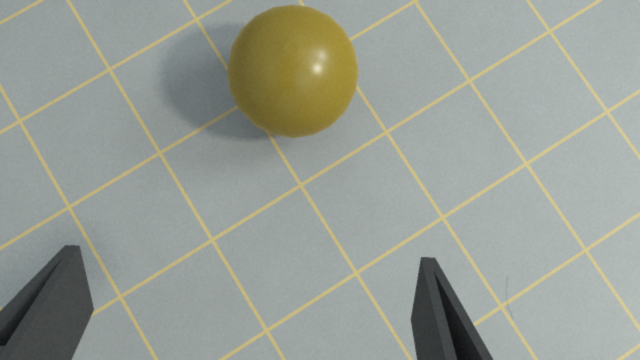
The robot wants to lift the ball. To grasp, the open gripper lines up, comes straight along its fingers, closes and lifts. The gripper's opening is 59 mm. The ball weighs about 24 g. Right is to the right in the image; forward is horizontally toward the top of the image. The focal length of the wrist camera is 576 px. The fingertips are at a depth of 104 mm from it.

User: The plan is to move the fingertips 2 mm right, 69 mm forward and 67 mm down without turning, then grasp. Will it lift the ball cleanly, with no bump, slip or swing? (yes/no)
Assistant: yes

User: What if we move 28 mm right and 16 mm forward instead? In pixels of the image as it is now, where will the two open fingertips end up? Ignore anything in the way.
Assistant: (247, 190) and (565, 201)
